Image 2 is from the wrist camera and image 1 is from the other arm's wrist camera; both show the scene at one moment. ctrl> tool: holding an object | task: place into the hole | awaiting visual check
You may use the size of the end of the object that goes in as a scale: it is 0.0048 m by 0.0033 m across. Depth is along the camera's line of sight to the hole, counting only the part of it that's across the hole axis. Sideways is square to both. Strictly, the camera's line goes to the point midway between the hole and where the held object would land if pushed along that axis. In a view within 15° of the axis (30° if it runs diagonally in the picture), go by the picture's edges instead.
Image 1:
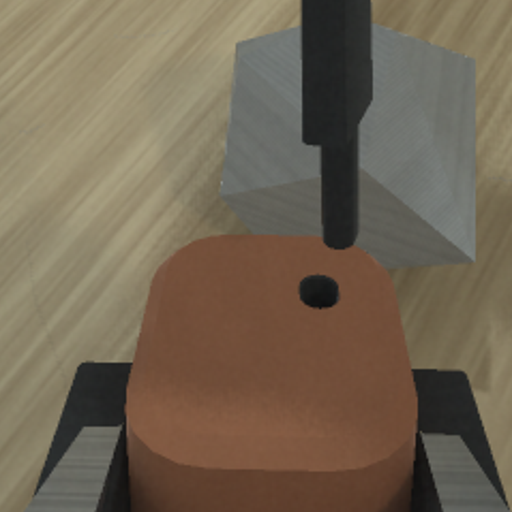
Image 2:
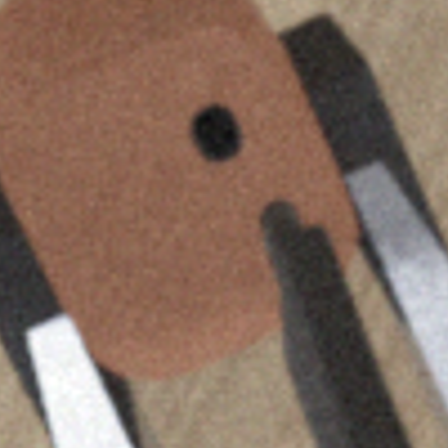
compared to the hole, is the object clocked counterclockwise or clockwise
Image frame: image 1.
clockwise

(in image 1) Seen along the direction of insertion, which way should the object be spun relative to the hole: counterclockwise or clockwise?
It should be spun counterclockwise.

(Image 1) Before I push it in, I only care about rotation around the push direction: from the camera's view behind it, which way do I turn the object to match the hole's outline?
Counterclockwise

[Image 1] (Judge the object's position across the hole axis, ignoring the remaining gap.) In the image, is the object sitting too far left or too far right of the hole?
Right

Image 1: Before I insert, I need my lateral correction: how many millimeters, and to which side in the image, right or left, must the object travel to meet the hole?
2.0 mm, left

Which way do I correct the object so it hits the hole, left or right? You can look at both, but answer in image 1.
left

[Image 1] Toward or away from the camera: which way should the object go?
Away from the camera

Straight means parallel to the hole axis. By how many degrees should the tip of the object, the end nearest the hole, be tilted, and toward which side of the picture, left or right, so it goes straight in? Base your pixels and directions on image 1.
3° to the left

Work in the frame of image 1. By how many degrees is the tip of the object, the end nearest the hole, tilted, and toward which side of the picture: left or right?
3° to the right

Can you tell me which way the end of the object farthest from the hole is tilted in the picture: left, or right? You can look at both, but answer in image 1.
Left
